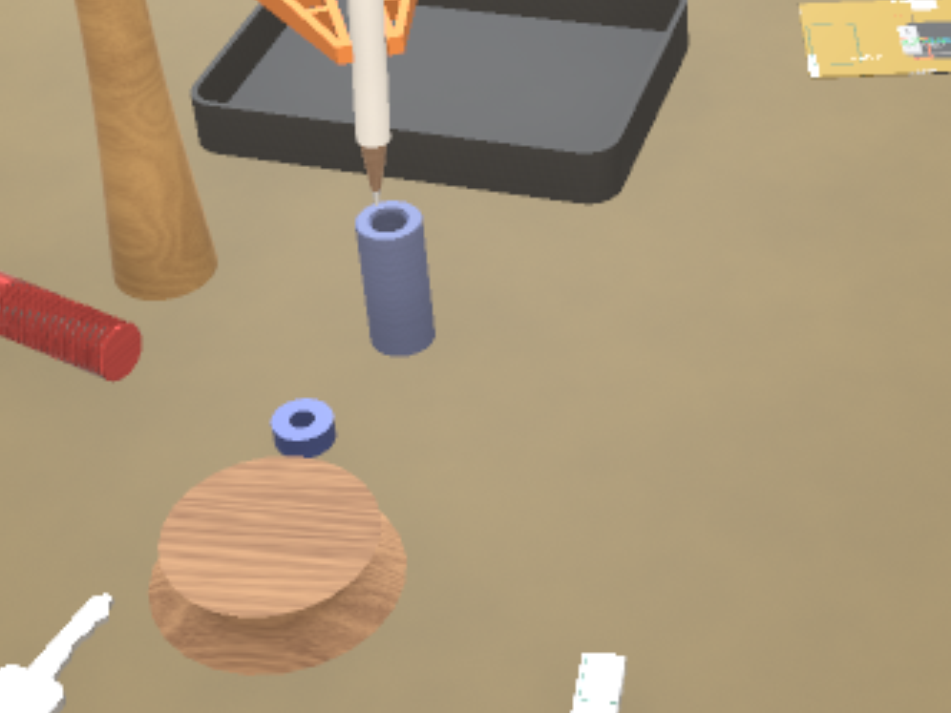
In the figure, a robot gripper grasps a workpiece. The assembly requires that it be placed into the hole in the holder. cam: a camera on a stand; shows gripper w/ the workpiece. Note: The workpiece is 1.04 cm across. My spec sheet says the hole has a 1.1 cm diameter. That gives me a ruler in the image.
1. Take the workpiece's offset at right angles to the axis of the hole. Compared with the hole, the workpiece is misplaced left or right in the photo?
Left
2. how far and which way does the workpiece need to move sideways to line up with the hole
3.0 mm right
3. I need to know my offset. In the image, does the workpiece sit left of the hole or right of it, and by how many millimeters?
Left of it, 3.0 mm
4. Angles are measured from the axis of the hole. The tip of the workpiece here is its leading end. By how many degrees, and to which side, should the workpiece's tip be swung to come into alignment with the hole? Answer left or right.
3 degrees, right
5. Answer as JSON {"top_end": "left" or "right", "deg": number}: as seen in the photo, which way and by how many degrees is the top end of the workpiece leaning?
{"top_end": "right", "deg": 3}
